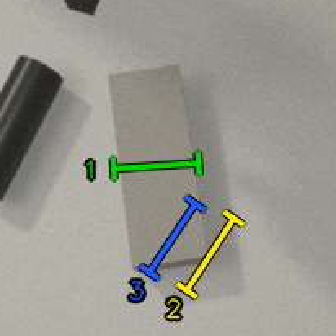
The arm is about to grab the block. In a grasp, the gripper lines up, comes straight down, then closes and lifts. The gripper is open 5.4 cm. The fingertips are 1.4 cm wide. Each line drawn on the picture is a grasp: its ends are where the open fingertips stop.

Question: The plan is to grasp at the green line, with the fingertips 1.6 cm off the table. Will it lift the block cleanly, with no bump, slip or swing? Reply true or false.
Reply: true
